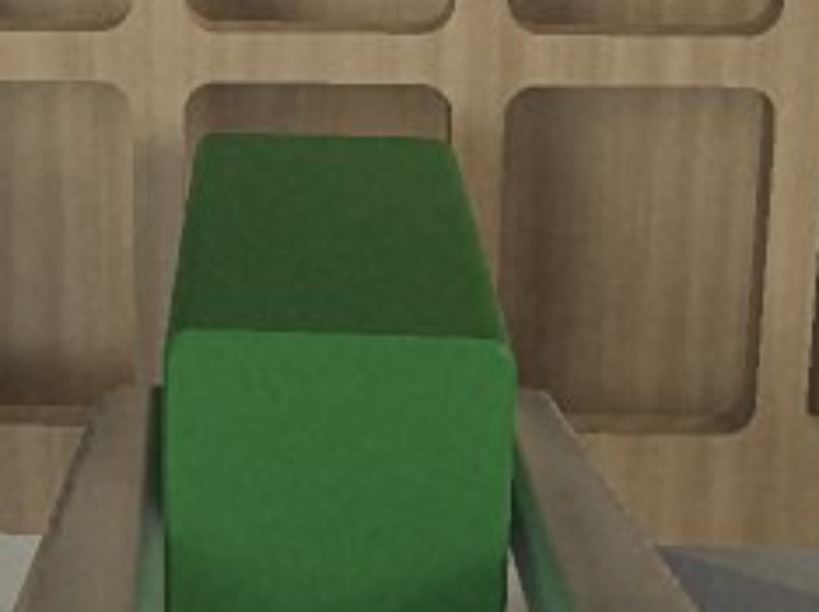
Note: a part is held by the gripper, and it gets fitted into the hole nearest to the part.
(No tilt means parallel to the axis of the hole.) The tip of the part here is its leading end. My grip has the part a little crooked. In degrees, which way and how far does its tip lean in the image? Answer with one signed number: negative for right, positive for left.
-2.0°
